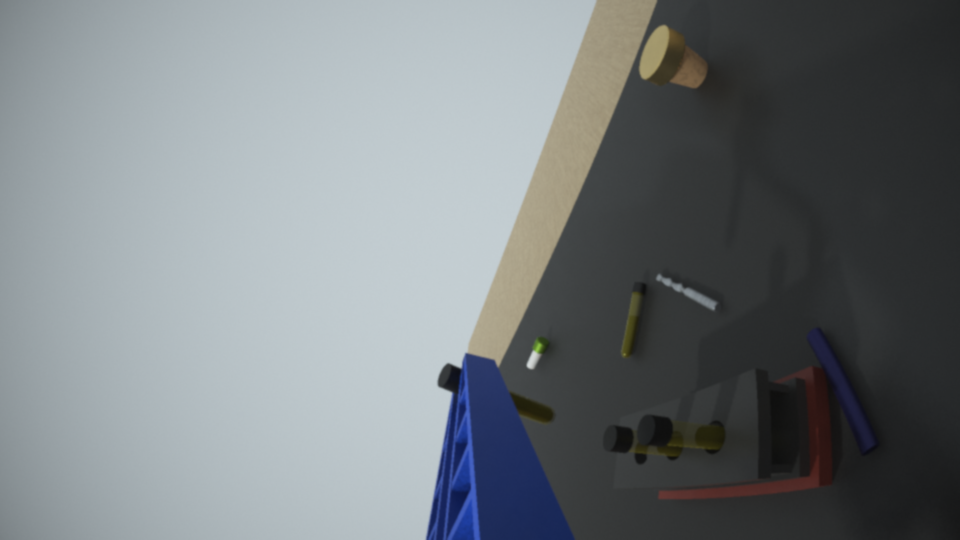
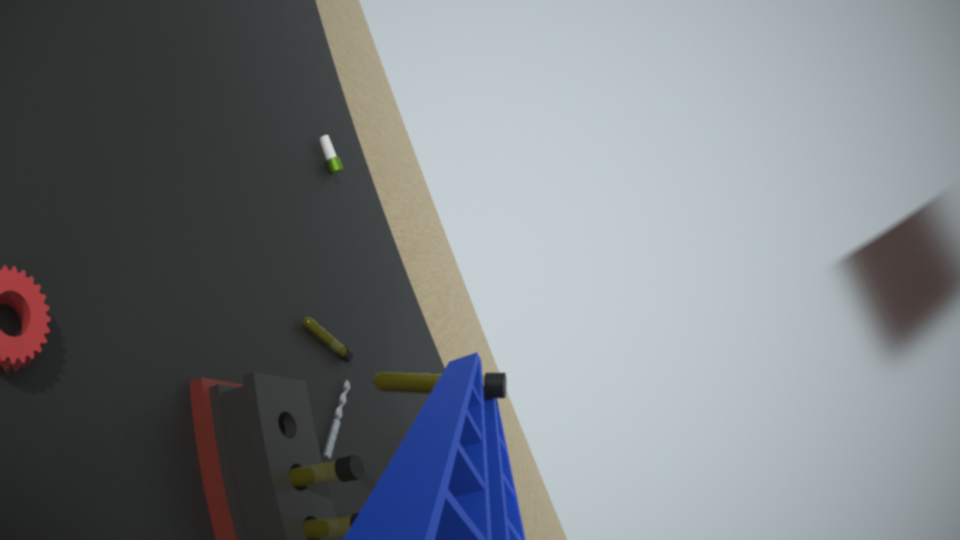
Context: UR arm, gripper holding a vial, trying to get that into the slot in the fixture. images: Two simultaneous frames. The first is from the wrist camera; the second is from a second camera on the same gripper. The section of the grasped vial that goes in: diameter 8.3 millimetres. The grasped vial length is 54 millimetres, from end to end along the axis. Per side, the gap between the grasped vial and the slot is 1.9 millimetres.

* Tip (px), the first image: (552, 417)
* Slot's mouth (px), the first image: (641, 451)
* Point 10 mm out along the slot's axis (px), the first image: (623, 449)
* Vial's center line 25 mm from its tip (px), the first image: (506, 400)
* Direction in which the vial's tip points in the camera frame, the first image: [0.83, 0.45, 0.33]
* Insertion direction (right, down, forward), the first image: [0.96, 0.27, 0.10]
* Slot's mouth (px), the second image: (287, 424)
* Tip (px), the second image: (373, 381)
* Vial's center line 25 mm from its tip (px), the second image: (431, 384)
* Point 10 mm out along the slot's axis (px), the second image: (304, 420)
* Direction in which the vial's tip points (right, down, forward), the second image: [-0.98, 0.04, 0.18]
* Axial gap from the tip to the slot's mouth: 41 mm
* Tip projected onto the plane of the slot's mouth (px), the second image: (299, 403)
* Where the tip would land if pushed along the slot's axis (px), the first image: (631, 430)
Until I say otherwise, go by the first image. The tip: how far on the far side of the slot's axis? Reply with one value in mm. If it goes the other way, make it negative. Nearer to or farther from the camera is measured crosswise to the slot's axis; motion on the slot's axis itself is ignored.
+12
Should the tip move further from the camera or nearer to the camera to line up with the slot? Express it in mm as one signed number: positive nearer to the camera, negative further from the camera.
+12
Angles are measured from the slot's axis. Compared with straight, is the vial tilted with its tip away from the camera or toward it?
It's tilted with its tip away from the camera.
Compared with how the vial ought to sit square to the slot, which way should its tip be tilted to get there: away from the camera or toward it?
Toward it
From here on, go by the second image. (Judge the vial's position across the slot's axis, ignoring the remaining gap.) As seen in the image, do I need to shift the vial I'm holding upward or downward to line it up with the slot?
downward
